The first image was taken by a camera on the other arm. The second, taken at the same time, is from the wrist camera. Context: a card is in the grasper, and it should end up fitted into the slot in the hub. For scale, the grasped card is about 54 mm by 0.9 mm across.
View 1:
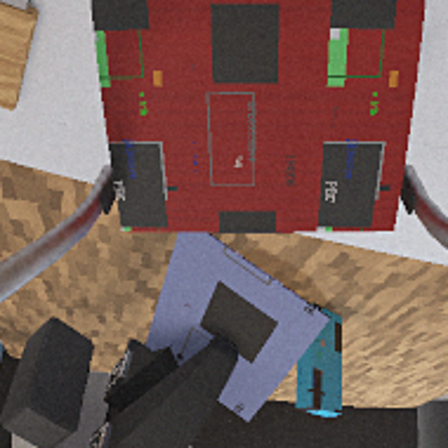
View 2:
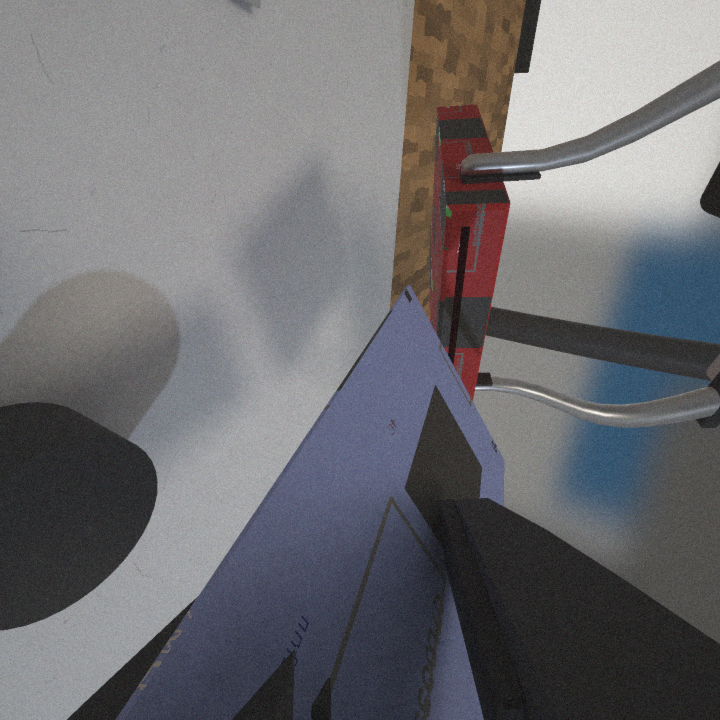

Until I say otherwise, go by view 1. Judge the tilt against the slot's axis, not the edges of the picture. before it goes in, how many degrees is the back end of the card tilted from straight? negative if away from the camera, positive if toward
-12°
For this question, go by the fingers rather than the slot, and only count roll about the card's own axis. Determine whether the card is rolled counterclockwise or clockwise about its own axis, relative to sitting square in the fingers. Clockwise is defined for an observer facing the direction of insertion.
Counterclockwise
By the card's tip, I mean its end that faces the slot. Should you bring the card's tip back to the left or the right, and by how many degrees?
The left, 17°
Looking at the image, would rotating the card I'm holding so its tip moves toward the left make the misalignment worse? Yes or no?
No
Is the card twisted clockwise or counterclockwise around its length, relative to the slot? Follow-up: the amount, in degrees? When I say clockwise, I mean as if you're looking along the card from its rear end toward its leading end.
31° counterclockwise
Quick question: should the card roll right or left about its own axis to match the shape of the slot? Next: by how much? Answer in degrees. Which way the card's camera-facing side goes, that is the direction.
31° right
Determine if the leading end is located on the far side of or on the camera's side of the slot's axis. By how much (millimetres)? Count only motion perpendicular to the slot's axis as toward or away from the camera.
0 mm
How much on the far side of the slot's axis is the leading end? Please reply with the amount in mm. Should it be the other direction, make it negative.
0
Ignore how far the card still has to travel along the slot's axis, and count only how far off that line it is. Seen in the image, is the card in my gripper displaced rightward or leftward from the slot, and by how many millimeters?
Rightward, 3 mm
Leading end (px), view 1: (255, 266)
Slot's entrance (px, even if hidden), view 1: (242, 215)
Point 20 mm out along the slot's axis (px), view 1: (243, 269)
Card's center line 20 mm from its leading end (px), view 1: (237, 301)
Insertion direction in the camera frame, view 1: [0.00, -0.87, -0.49]
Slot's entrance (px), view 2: (455, 319)
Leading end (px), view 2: (459, 379)
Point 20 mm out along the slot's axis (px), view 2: (460, 374)
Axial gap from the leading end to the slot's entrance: 19 mm
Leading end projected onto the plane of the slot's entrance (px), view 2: (454, 329)
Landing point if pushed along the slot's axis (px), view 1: (255, 215)
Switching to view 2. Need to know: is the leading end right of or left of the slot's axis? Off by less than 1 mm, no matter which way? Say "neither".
neither
